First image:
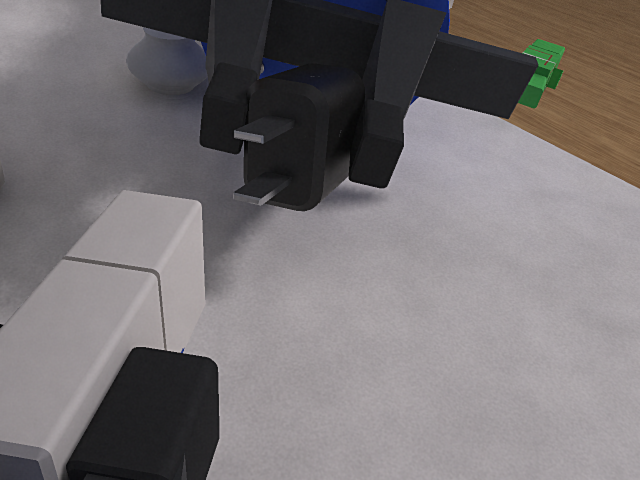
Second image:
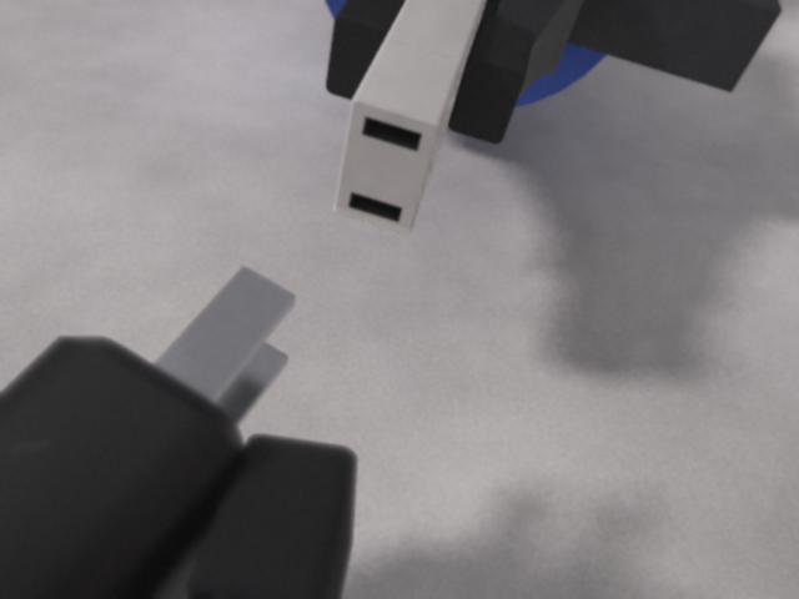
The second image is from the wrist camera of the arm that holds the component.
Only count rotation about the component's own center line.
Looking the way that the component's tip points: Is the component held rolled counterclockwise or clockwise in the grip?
clockwise
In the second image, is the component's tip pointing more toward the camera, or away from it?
away
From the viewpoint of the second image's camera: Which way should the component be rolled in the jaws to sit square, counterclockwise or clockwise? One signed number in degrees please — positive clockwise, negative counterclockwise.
-9.9
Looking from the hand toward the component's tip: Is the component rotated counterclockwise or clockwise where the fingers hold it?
clockwise
